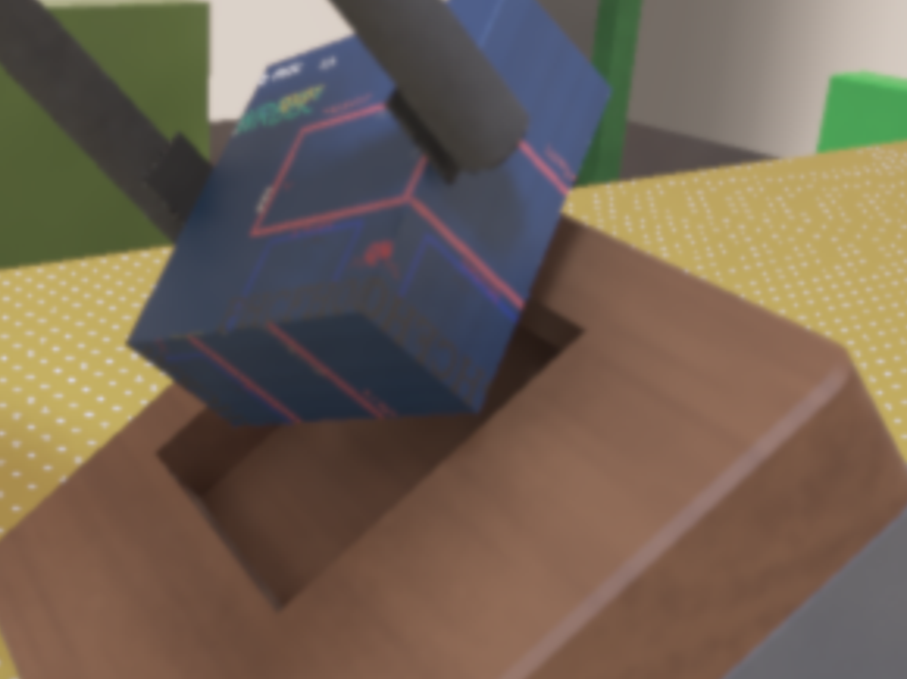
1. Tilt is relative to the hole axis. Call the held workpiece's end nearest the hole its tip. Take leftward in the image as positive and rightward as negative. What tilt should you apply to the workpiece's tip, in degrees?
9°
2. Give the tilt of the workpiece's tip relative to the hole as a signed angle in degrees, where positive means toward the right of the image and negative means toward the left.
+9°
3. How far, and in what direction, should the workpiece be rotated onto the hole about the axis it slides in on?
28 degrees clockwise
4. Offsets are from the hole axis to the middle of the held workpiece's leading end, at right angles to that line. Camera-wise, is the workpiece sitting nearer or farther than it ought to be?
farther
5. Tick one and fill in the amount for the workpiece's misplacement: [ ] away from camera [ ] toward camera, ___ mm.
Away from camera, 3.6 mm
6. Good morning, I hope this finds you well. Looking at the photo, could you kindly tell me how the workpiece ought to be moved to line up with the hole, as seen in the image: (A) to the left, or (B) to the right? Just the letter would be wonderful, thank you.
A
